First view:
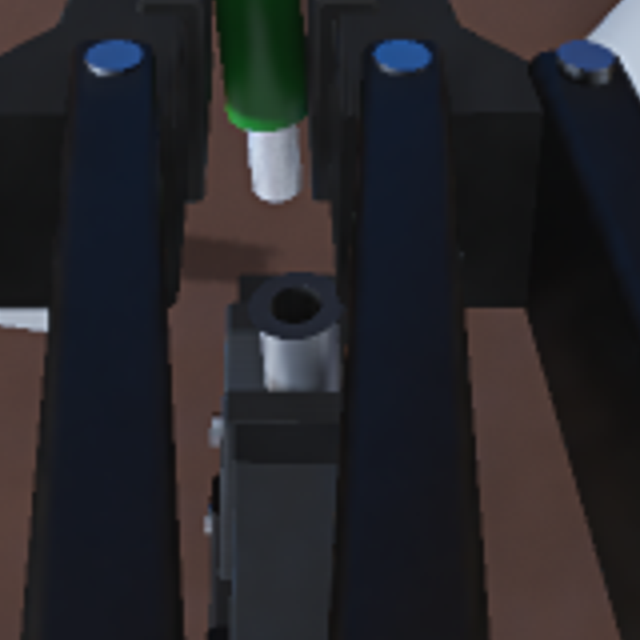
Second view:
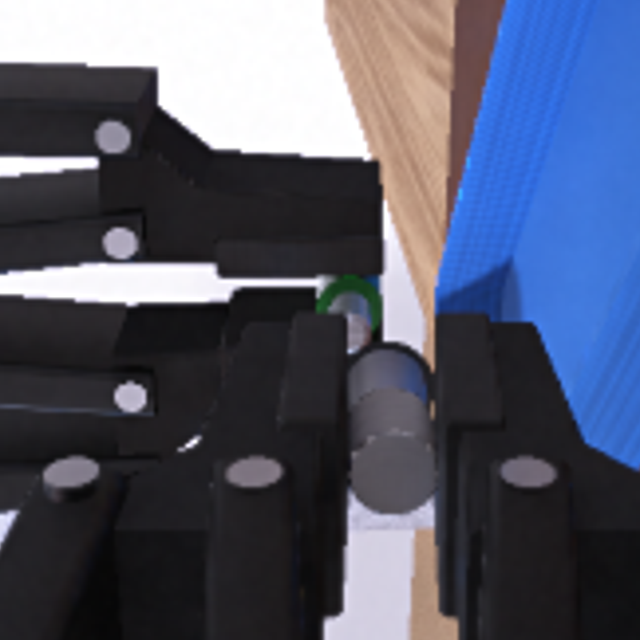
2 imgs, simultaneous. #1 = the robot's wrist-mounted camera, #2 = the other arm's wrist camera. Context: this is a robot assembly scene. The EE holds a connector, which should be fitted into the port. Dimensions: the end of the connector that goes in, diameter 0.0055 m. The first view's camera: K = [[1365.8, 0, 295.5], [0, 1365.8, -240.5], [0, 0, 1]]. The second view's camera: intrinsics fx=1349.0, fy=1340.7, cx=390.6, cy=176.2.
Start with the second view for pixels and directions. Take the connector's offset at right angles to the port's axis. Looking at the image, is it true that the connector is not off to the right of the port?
Yes
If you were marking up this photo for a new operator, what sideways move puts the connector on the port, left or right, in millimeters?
Right, 4.0 mm
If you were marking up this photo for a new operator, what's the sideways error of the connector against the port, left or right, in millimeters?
Left, 4.0 mm
